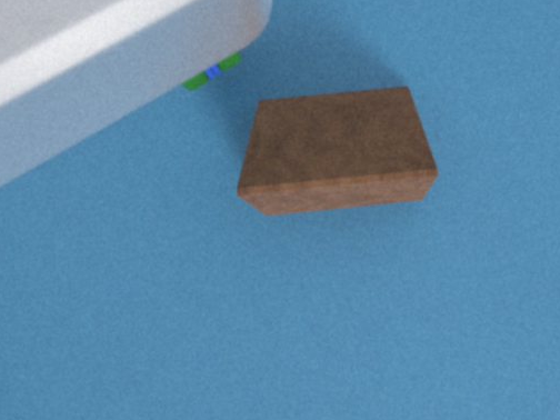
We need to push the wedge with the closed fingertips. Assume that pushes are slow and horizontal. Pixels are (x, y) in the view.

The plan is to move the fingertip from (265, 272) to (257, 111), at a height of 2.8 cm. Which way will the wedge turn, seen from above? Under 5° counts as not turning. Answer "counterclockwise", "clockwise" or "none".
clockwise
